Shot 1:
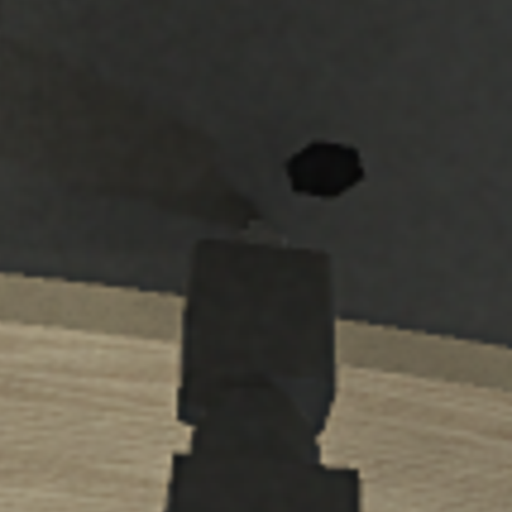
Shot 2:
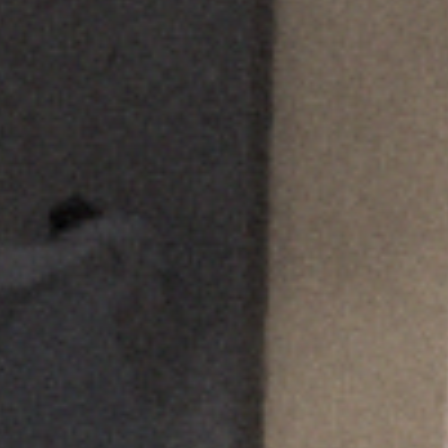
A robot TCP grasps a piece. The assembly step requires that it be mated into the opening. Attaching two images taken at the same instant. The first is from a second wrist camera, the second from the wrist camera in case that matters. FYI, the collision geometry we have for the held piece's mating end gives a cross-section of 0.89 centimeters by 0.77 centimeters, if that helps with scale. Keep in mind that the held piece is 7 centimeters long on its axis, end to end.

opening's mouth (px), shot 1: (324, 170)
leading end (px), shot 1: (258, 229)
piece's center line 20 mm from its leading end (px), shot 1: (256, 353)
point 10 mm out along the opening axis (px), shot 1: (329, 230)
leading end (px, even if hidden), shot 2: (141, 263)
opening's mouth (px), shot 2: (76, 226)
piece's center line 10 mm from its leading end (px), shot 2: (123, 275)
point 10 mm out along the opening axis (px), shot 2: (55, 232)
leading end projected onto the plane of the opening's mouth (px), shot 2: (142, 263)
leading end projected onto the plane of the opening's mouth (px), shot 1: (258, 225)

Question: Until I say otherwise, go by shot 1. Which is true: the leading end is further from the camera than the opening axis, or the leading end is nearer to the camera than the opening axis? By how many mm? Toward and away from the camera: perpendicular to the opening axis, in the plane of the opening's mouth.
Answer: 8.2 mm further

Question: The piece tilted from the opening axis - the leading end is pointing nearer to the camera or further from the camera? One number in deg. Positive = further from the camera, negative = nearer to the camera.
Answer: 1

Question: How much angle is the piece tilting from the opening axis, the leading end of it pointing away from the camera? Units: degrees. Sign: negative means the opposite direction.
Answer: 1

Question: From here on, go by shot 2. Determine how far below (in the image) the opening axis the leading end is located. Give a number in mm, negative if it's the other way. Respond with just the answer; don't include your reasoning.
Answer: 8.7
